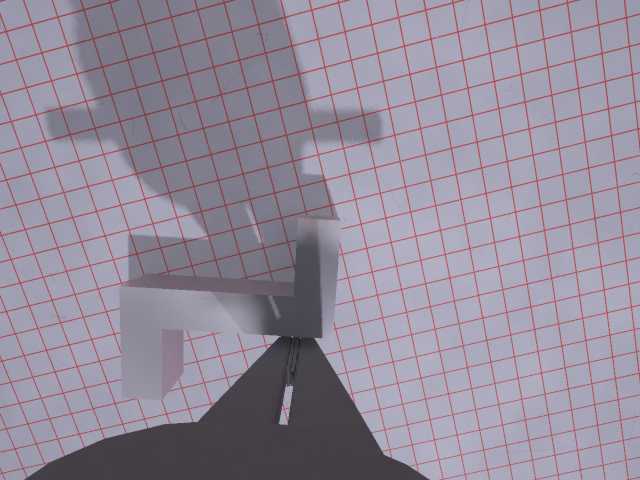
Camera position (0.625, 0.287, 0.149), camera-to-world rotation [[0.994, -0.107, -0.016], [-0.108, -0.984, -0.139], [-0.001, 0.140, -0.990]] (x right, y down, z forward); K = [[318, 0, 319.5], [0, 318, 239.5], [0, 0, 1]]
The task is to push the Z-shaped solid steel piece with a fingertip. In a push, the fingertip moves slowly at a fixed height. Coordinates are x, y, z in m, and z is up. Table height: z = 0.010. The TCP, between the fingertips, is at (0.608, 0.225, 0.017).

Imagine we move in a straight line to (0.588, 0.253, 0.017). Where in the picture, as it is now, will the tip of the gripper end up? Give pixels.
(241, 285)

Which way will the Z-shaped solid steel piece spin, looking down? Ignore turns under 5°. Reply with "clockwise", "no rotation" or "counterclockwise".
counterclockwise

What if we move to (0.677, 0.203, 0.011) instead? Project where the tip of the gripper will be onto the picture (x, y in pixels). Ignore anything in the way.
(451, 365)

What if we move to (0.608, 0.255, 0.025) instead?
(286, 281)
